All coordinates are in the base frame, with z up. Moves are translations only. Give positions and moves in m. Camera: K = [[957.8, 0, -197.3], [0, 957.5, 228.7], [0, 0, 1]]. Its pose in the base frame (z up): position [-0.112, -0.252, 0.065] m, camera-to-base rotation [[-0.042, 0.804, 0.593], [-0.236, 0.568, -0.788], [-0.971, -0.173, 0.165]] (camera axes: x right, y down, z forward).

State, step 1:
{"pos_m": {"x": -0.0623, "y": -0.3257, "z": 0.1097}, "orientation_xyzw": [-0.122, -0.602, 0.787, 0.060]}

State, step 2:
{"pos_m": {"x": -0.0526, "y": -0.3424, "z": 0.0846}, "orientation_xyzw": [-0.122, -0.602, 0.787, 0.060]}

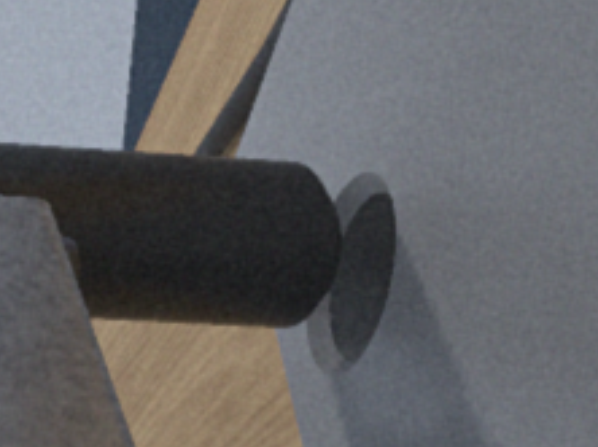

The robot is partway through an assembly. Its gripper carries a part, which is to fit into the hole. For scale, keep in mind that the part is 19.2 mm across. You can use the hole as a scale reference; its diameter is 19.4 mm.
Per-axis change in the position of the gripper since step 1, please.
{"x": 0.0097, "y": -0.0167, "z": -0.0251}
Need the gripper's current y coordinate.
-0.3424
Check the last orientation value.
[-0.122, -0.602, 0.787, 0.060]
